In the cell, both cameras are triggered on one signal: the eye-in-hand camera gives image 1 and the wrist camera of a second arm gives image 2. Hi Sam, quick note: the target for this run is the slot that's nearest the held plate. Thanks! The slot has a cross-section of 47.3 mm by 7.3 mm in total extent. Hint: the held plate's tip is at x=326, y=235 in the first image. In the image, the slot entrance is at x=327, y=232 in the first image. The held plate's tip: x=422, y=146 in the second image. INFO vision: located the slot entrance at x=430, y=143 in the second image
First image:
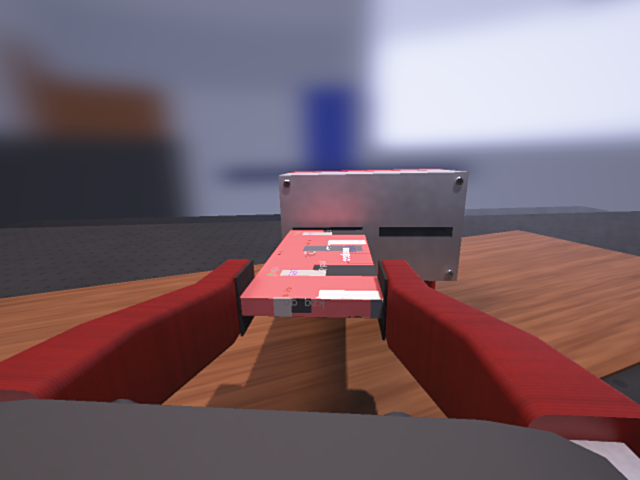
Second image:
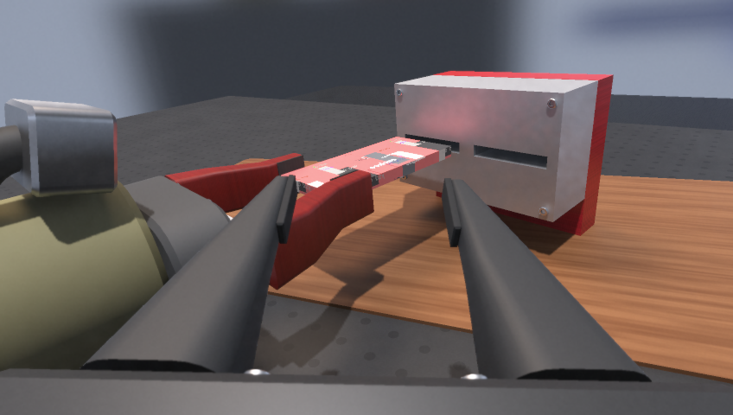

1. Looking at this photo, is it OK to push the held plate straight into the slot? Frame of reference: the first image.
Yes. It's lined up and straight, so guide it straight in.
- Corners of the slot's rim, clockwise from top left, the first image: x=292, y=227, x=362, y=227, x=362, y=237, x=292, y=237
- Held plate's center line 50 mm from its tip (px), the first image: x=321, y=261
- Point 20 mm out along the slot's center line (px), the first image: x=325, y=240
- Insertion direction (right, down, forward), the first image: [0.08, -0.26, 0.96]
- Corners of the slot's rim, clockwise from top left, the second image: x=404, y=133, x=459, y=142, x=459, y=153, x=405, y=143
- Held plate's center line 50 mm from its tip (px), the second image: x=368, y=166
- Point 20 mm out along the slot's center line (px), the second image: x=411, y=150
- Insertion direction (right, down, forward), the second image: [0.73, -0.32, 0.61]
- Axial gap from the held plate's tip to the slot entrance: 8.4 mm
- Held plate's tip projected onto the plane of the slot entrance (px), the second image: x=430, y=143
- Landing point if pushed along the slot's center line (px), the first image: x=327, y=232
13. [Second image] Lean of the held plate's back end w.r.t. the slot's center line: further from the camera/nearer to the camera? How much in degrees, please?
0 degrees
